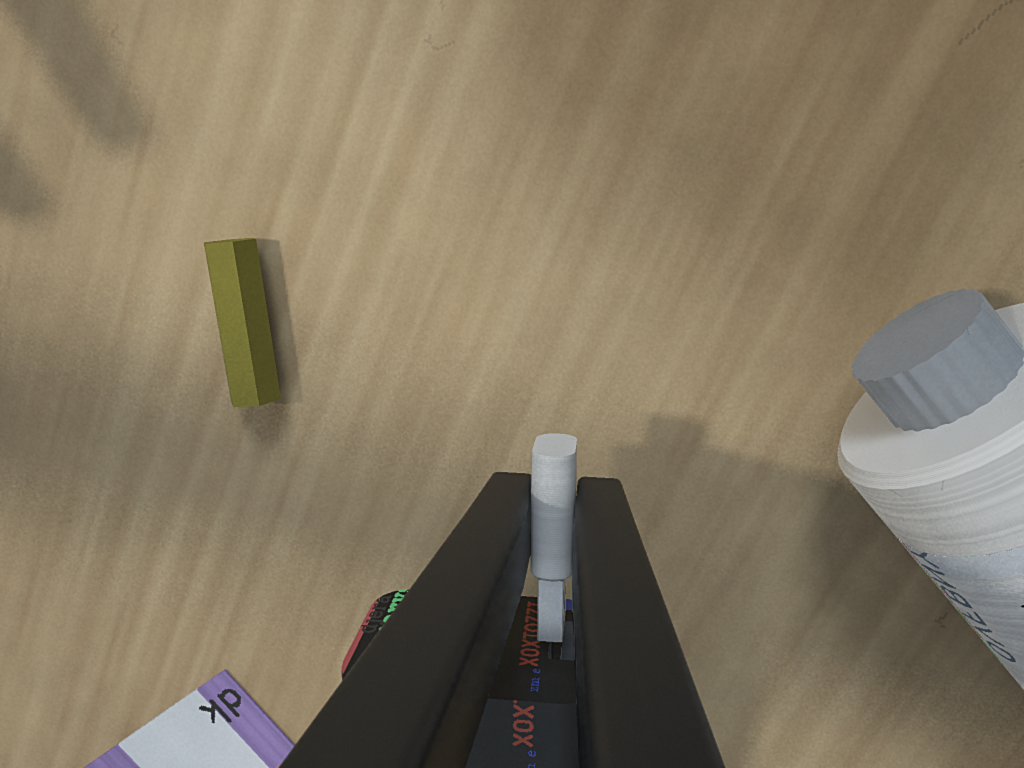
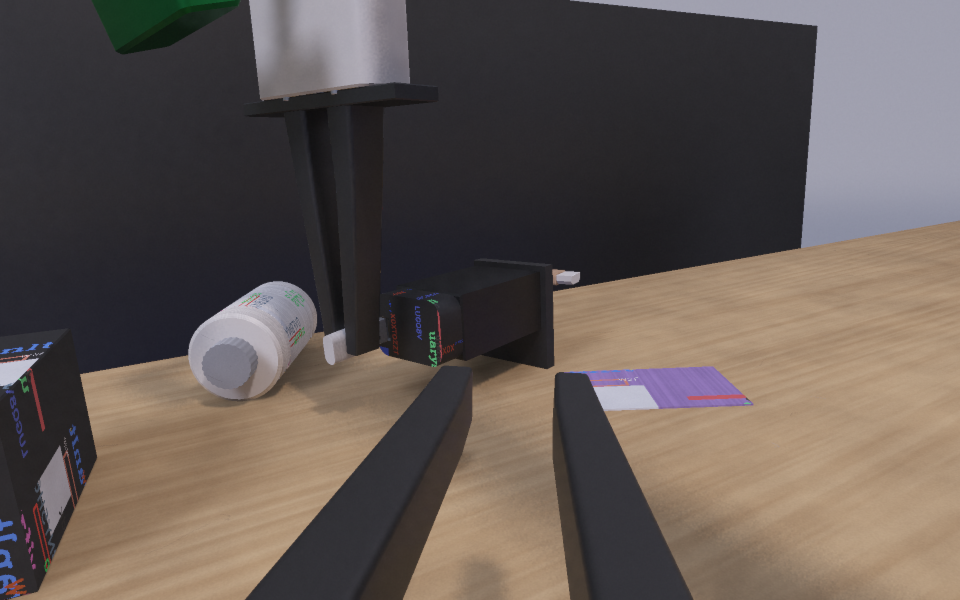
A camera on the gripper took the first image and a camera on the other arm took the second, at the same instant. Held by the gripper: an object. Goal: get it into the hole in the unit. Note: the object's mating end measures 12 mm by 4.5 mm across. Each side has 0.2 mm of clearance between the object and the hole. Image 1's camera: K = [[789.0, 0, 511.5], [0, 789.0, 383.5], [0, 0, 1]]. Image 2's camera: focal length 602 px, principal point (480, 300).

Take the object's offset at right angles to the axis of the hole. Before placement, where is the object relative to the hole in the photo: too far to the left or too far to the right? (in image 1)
It's too far to the left.

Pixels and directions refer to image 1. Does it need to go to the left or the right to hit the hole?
right

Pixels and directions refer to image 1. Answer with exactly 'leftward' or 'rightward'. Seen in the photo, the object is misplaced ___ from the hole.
leftward

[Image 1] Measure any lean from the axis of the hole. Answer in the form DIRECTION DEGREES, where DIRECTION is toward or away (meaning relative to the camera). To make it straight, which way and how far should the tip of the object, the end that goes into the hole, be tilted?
away 3

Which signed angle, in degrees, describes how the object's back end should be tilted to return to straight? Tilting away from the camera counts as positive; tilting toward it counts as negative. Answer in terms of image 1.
-3°

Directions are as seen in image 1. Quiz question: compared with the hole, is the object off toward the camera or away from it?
Toward it
